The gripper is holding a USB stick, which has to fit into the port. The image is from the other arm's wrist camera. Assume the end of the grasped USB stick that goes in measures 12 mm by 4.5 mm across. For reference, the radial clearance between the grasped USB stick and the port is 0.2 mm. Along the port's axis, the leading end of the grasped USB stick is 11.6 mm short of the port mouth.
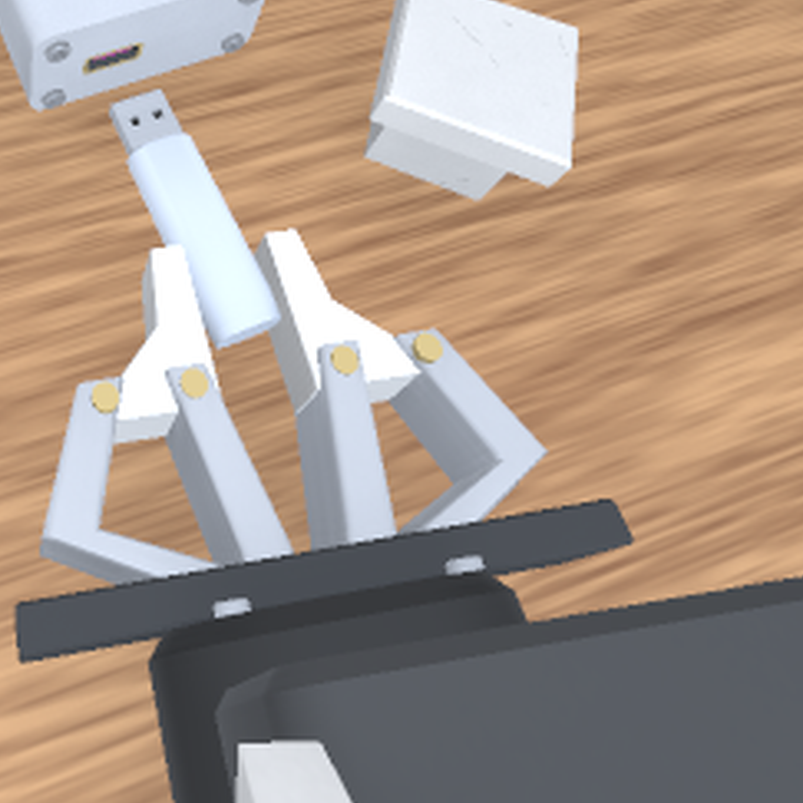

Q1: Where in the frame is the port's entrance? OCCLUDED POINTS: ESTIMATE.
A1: (113, 58)
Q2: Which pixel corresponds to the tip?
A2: (134, 100)
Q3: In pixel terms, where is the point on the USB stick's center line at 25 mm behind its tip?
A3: (185, 203)
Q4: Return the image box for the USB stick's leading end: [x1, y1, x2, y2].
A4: [108, 87, 160, 113]
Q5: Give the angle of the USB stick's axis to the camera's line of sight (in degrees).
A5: 66°
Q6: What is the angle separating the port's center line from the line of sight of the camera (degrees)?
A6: 63°
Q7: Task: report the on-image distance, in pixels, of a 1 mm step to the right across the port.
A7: 4.4
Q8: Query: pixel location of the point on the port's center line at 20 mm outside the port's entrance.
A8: (150, 133)
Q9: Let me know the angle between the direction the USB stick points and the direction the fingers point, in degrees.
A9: 12°
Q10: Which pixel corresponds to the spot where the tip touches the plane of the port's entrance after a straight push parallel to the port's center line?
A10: (113, 58)
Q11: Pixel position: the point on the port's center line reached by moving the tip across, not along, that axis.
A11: (134, 101)
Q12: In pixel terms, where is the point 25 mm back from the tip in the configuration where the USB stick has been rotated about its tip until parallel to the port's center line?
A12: (185, 203)
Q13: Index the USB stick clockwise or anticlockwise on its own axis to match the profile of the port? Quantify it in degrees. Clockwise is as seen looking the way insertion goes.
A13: Hard to tell from this view: probably between 13° clockwise and 15° anticlockwise. A closer look or another angle would help.
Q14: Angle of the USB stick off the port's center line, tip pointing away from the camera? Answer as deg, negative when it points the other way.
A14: 0
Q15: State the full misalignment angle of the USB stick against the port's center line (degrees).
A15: 0°
